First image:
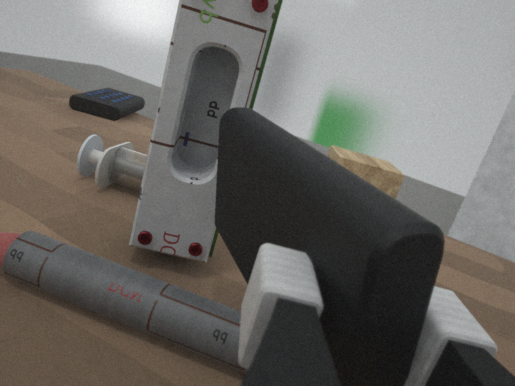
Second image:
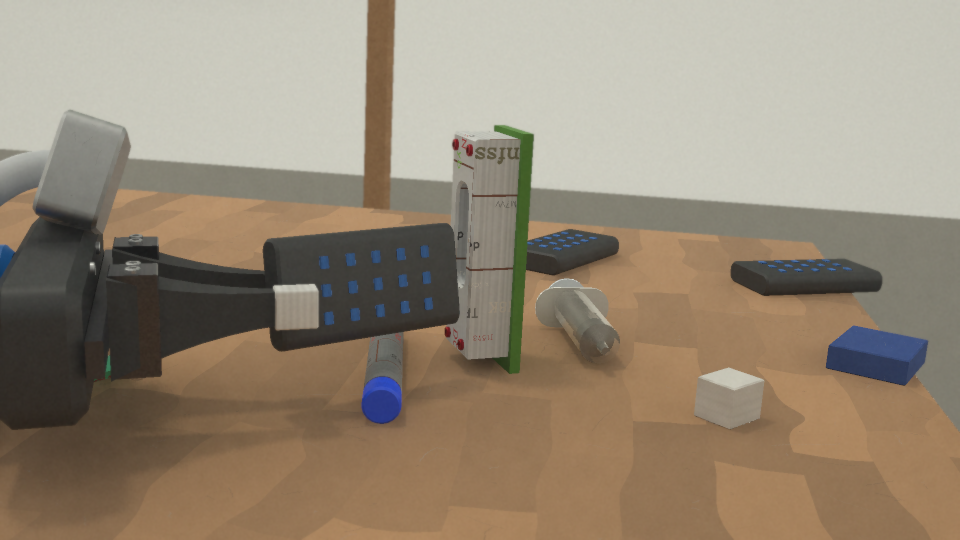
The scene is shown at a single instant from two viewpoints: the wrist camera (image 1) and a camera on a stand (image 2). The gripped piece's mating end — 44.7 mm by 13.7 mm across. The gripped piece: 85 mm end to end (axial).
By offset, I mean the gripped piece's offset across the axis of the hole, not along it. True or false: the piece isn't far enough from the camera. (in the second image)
True

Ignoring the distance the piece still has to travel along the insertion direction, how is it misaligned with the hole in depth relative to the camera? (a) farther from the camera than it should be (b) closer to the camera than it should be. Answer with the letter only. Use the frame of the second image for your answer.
b

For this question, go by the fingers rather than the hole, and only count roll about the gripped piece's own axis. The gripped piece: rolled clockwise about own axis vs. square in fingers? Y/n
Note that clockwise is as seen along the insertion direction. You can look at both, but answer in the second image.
No

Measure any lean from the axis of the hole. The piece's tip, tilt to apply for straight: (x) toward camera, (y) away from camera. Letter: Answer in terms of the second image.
x

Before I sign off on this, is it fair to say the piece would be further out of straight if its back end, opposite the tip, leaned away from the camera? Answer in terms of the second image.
No

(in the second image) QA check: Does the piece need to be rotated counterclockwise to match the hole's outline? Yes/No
No

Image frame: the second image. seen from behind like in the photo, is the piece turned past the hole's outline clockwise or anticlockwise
anticlockwise

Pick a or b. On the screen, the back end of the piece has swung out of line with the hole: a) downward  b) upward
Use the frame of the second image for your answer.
a

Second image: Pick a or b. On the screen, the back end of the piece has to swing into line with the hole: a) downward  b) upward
b
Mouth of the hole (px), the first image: (204, 117)
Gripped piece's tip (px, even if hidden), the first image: (235, 173)
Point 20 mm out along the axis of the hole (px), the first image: (199, 127)
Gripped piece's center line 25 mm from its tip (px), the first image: (261, 202)
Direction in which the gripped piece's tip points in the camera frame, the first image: [-0.33, -0.38, 0.86]
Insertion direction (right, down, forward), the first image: [-0.05, -0.32, 0.94]
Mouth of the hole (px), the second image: (460, 234)
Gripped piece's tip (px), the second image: (449, 273)
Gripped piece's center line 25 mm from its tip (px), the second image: (401, 279)
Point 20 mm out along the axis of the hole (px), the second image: (418, 235)
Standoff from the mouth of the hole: 9.7 mm
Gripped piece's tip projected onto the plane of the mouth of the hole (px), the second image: (470, 272)
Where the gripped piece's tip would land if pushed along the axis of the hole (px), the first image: (235, 165)

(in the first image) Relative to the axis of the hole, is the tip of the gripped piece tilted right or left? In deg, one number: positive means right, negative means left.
-17

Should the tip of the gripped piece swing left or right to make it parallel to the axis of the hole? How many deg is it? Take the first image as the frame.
17 degrees right

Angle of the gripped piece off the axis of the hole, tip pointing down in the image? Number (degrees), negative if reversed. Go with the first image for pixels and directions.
-4

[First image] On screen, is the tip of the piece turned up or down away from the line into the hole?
up
